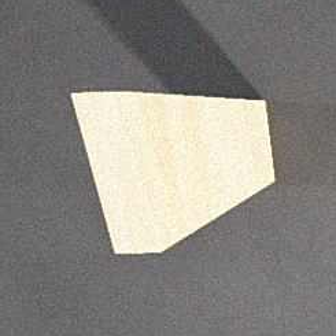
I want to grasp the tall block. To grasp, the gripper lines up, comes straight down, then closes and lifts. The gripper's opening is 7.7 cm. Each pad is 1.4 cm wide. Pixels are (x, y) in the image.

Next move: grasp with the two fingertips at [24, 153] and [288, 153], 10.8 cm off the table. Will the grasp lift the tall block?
Yes
